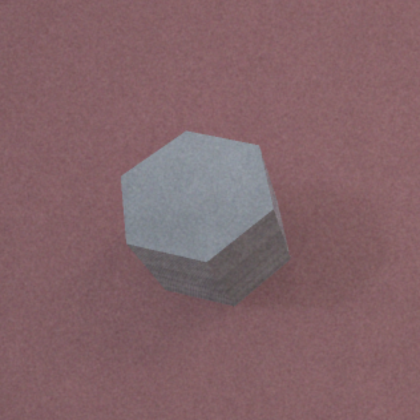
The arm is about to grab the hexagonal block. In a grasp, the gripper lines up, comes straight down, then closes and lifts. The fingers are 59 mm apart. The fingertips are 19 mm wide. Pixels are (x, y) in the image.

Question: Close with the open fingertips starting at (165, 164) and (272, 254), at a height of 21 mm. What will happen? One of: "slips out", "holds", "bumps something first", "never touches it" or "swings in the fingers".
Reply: holds
